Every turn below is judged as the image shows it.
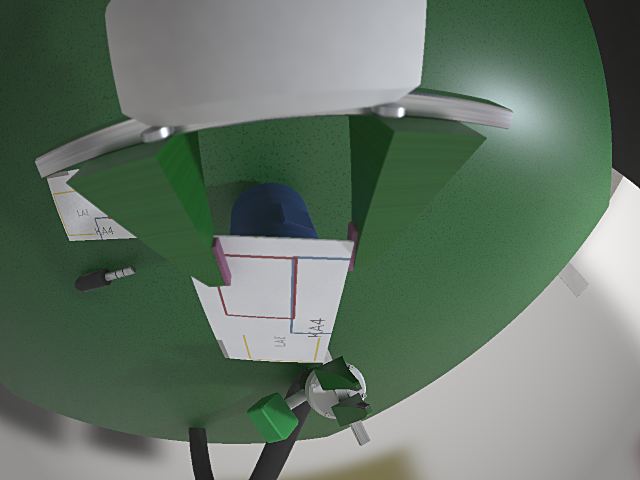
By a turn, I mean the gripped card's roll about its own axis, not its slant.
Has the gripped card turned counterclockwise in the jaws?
no
